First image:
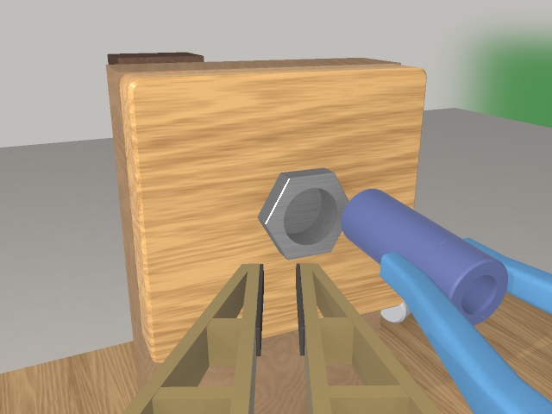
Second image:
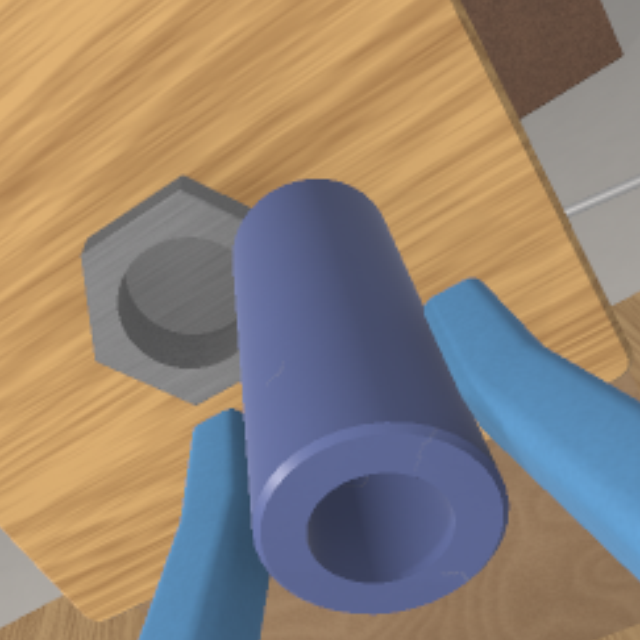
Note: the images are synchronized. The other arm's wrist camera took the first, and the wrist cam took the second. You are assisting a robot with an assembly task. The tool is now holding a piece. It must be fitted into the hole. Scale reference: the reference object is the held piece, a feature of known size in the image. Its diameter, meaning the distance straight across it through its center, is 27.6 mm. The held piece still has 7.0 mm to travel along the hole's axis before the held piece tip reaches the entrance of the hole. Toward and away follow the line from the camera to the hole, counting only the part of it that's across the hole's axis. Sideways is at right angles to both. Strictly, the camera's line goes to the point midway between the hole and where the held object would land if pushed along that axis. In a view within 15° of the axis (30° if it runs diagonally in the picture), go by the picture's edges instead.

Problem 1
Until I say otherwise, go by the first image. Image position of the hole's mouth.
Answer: (311, 217)

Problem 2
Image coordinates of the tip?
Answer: (367, 216)

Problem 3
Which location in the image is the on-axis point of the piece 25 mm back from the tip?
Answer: (398, 238)

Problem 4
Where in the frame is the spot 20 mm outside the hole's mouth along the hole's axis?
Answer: (332, 232)

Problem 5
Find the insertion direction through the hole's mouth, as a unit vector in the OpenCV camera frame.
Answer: [-0.41, -0.31, 0.86]

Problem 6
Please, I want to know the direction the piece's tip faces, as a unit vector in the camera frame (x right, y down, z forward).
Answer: [-0.41, -0.36, 0.84]

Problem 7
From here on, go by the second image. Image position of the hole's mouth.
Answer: (188, 305)

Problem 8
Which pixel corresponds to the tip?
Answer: (310, 254)

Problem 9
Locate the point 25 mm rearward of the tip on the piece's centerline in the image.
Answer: (327, 320)

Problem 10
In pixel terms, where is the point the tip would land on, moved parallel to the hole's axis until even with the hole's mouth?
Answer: (307, 240)

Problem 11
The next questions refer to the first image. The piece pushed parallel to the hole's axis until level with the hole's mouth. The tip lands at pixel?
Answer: (359, 211)

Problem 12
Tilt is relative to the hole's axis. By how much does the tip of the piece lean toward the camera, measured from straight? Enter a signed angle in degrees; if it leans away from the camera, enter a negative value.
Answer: 2°

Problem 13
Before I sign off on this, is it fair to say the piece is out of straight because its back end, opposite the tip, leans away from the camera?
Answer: Yes

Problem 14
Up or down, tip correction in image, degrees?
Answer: Down 3°

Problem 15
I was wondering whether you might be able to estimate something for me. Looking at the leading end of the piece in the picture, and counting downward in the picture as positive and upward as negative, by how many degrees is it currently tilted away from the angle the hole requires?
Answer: -3°

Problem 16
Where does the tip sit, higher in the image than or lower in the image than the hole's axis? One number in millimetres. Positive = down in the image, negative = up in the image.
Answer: -14.3

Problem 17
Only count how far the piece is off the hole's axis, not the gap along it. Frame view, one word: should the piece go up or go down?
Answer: down

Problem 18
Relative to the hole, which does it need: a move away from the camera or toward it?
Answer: toward

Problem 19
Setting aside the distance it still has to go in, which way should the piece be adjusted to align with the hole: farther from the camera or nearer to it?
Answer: Nearer

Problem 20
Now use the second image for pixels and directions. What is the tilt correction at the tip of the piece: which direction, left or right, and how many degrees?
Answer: Right, 2°
